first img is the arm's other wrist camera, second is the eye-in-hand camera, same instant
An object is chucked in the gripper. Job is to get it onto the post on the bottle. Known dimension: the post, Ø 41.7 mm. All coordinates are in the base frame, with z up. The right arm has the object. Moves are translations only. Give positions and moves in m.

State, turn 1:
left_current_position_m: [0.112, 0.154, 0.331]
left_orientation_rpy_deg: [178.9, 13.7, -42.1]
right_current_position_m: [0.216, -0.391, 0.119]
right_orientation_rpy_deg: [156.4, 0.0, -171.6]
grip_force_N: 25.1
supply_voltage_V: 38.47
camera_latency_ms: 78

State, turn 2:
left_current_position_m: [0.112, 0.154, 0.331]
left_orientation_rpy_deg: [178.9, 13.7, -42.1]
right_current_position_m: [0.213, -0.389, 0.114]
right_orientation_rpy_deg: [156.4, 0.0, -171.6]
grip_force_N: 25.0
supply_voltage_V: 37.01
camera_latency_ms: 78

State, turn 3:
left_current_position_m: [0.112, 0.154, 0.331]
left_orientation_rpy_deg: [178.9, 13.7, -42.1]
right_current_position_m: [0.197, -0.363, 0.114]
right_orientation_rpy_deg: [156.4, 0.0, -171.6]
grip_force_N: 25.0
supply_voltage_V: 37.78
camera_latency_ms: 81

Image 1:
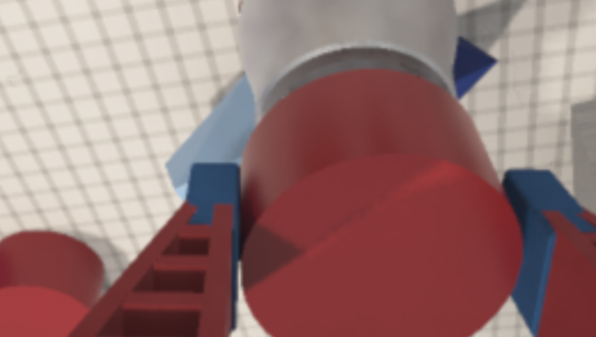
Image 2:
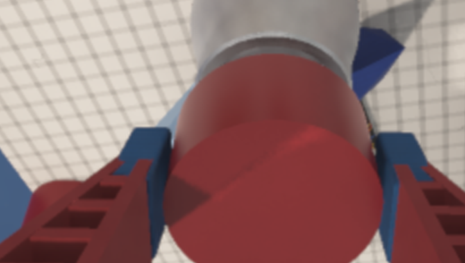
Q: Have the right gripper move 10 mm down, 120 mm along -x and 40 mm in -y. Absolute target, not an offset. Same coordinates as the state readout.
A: [0.077, -0.403, 0.104]

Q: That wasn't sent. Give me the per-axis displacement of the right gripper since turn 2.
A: [-0.016, 0.026, 0.000]
